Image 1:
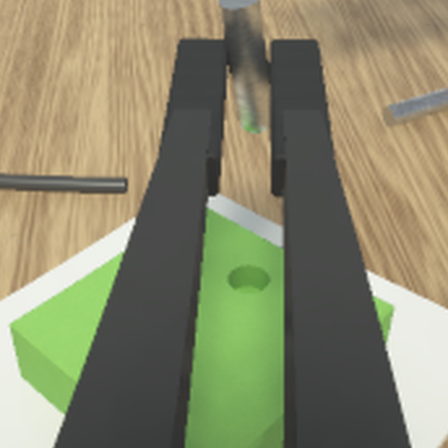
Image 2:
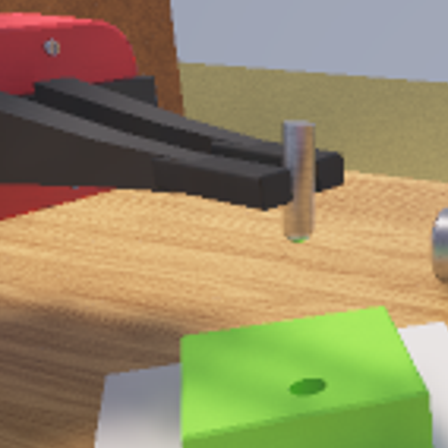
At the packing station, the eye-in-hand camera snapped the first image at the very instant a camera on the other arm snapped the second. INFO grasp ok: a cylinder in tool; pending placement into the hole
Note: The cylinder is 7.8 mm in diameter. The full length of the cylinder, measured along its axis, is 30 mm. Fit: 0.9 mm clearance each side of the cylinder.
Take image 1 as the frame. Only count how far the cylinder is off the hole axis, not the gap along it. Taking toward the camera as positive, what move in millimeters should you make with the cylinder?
2 mm
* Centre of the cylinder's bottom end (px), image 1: [257, 129]
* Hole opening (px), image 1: [248, 279]
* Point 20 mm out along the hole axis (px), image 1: [251, 215]
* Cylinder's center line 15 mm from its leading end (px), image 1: [248, 67]
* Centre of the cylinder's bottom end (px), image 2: [297, 242]
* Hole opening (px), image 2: [308, 386]
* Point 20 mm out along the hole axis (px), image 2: [301, 318]
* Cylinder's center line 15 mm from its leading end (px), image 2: [298, 183]
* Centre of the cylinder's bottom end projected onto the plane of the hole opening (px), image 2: [311, 389]
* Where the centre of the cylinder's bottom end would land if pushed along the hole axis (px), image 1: [251, 273]
